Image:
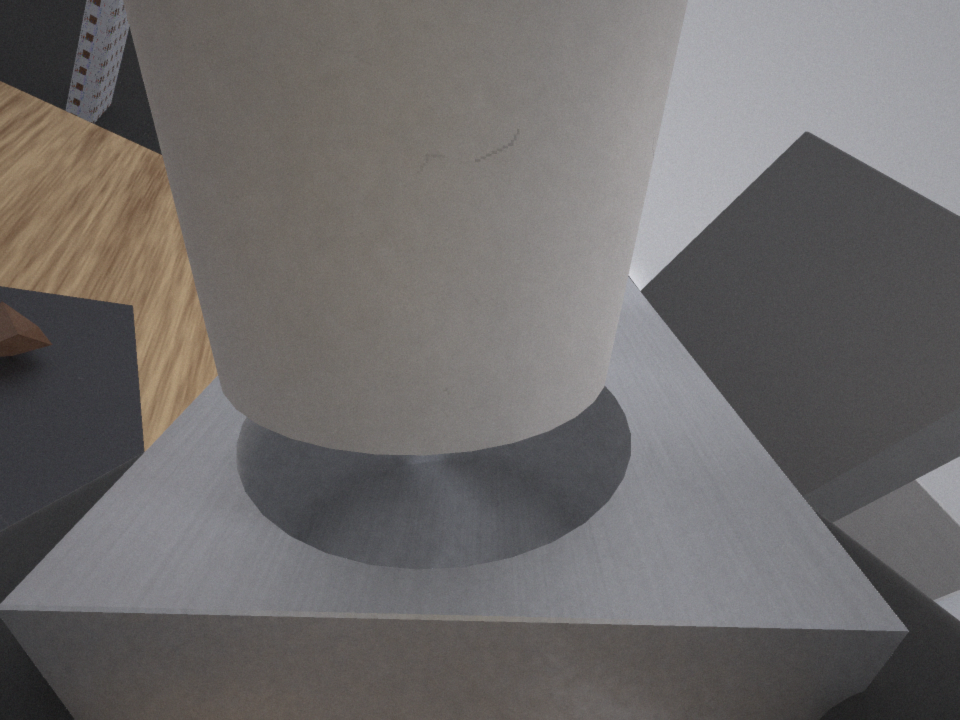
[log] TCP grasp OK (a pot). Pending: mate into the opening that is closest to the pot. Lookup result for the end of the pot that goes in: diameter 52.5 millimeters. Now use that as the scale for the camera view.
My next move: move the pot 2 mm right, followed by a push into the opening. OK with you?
No. Tilt the pot's back end 3° towards the camera, pivoting on its tip. Then make that move, and guide it straight in.
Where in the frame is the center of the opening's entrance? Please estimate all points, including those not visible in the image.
[439, 409]
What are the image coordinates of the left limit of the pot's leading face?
[231, 345]
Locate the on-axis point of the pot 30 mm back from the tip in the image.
[420, 113]
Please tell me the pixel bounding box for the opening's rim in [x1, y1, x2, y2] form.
[236, 330, 629, 567]
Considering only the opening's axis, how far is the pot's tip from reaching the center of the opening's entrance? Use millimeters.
10 mm
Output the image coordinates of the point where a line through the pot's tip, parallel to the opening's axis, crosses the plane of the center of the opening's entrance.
[424, 406]
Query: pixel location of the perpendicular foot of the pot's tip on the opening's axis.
[438, 348]
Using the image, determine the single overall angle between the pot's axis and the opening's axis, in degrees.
4°
